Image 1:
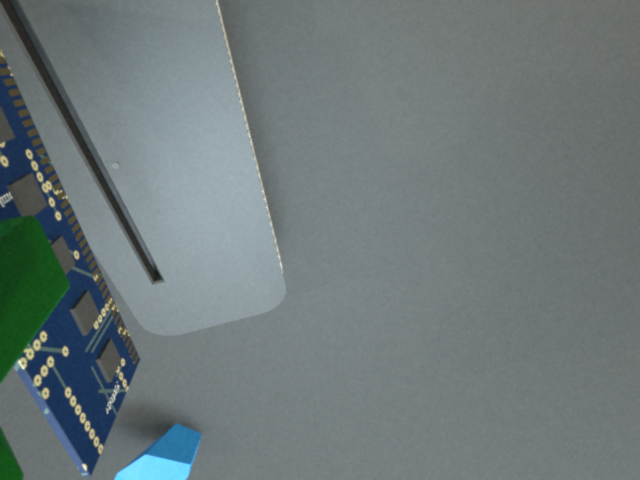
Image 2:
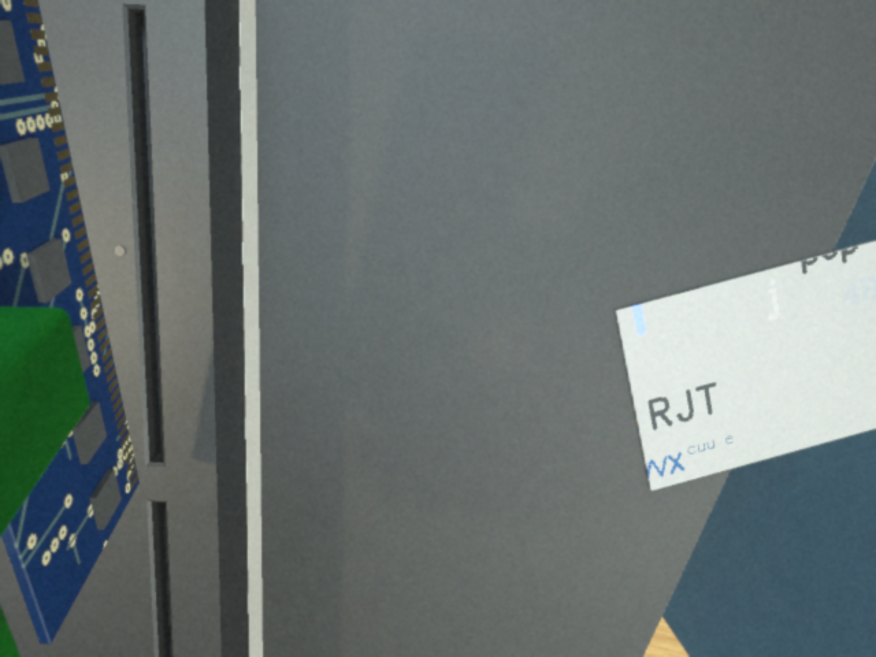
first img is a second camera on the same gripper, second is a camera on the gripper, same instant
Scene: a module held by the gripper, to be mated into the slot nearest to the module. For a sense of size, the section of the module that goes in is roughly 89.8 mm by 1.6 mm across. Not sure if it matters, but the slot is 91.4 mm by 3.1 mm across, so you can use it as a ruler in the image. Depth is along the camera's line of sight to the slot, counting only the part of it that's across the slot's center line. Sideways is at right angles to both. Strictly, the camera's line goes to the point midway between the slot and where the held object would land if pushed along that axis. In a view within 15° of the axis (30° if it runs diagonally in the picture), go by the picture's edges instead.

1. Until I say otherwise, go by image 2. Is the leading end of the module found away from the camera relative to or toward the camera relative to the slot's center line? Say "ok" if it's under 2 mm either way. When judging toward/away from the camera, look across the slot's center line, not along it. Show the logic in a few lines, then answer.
Image 2: leading end at [90, 270], slot at [145, 251]
Image 1: leading end at [71, 212], slot at [97, 169]
Let g be the gap along the axis, d the offset away from image 2's camera, and s the offset downward in image 2
s ≈ 2.0 mm
In image 2 it looks 8.6 mm out along the axis: 0.45 g + 0.89 d - 0.01 s = 8.6
In image 1 it looks 11.4 mm out along the axis: 0.53 g - 0.62 d - 0.58 s = 11.4
Solving: g = 22.0 mm, d = -1.4 mm
So: ok
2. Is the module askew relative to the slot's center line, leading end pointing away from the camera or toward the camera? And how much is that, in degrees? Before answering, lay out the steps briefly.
Leading end at [90, 270]
10 mm back along its center line: [61, 293]
If it were straight, that would be at [50, 275]
The difference has a component of 4.0 px toward the camera
At about 6.52 px/mm, that's 4.0 / 6.52 = 0.6 mm
Its rear end leans asin(0.6 / 10) = 3° that way, so its leading end points away from the camera
So: Away, 3 degrees
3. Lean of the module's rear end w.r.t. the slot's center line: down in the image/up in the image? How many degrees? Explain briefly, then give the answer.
Leading end at [90, 270]
10 mm back along its center line: [61, 293]
If it were straight, that would be at [50, 275]
The difference has a component of 18.6 px down in the image
At about 6.78 px/mm, that's 18.6 / 6.78 = 2.7 mm
Its rear end leans asin(2.7 / 10) = 16° that way, so its leading end points up in the image
So: Down, 16 degrees
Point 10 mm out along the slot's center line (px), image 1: [91, 188]
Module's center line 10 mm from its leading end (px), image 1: [50, 230]
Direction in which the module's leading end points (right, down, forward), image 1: [-0.09, -0.44, 0.90]
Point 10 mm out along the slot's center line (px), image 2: [118, 254]
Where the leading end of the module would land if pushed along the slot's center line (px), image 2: [154, 260]
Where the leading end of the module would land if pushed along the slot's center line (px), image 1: [87, 165]
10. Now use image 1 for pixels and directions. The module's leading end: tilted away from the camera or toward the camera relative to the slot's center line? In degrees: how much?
Away, 8 degrees
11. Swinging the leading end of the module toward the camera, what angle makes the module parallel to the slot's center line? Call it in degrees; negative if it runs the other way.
8
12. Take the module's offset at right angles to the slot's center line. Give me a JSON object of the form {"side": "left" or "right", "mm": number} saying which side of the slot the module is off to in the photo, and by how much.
{"side": "left", "mm": 2.4}
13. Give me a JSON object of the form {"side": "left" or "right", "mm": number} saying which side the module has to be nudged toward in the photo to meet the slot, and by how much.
{"side": "right", "mm": 2.4}
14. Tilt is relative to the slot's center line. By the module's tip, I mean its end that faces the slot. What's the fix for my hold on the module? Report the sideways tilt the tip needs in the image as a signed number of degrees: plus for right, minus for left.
-14°
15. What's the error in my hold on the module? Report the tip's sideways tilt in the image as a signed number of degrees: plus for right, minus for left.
14°
